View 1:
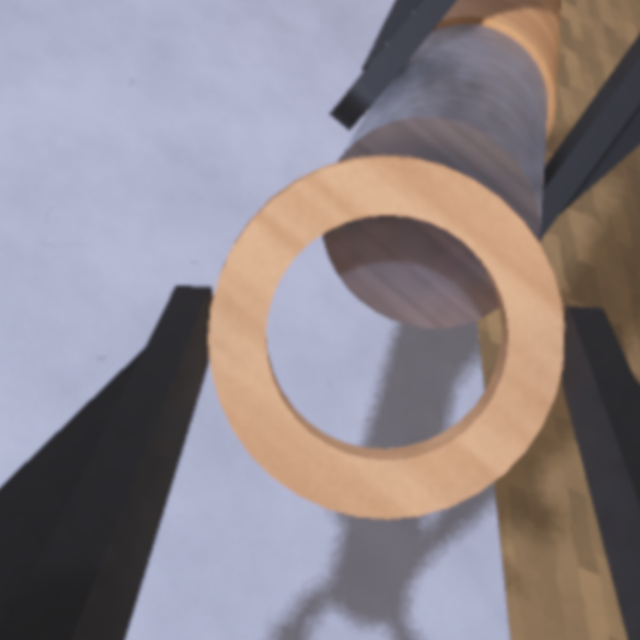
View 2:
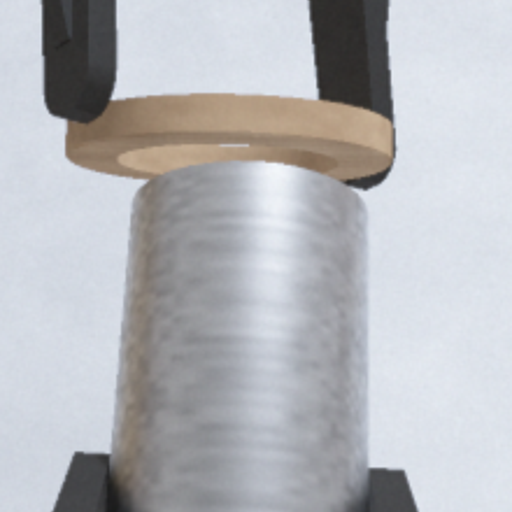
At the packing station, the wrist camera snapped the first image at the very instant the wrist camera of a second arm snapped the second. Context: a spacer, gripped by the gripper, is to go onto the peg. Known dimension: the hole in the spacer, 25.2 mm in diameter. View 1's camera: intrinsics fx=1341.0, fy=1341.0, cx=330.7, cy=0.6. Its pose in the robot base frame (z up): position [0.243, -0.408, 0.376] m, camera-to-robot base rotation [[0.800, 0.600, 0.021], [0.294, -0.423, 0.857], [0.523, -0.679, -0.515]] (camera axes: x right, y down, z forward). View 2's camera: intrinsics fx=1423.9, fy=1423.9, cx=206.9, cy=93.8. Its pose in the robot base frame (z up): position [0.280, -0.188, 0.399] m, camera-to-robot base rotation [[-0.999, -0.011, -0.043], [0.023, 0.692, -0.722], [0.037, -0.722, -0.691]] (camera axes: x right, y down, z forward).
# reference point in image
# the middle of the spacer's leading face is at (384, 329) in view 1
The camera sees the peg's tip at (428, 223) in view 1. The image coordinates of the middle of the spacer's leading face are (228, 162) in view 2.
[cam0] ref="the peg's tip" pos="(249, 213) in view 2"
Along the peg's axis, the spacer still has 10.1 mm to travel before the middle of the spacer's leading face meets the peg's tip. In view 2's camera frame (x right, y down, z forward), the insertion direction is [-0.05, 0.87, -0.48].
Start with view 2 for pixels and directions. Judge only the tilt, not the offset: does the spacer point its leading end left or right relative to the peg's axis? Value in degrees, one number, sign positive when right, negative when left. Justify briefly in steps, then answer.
Leading end at (228, 162)
10 mm back along its center line: (229, 76)
If it were straight, that would be at (232, 86)
The difference has a component of 2.4 px left
At about 8.63 px/mm, that's 2.4 / 8.63 = 0.3 mm
Its back end leans asin(0.3 / 10) = 2° that way, so its leading end points right
=> 2

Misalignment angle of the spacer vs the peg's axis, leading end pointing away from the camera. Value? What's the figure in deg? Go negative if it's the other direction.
17

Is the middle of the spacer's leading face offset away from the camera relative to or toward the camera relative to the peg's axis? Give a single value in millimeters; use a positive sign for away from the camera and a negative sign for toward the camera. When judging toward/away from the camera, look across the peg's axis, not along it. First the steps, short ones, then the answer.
View 2: leading end at (228, 162), peg at (249, 213)
View 1: leading end at (384, 329), peg at (428, 223)
Let g be the gap along the axis, d the offset away from view 2's camera, and s the offset to the right in view 2
s ≈ -2.6 mm
In view 2 it looks 5.6 mm out along the axis: 0.91 g - 0.41 d = 5.6
In view 1 it looks 12.0 mm out along the axis: 0.33 g + 0.87 d - 0.37 s = 12.0
Solving: g = 10.1 mm, d = 8.8 mm
=> 8.8
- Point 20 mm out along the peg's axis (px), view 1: (407, 289)
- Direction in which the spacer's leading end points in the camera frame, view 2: [-0.02, 0.98, -0.20]
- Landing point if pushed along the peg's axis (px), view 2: (223, 245)
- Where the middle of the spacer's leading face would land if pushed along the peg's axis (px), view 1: (396, 293)

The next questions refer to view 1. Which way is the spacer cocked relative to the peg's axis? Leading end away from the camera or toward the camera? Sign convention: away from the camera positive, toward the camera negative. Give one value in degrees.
15

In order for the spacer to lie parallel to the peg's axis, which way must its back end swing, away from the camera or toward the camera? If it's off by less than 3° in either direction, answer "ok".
Away
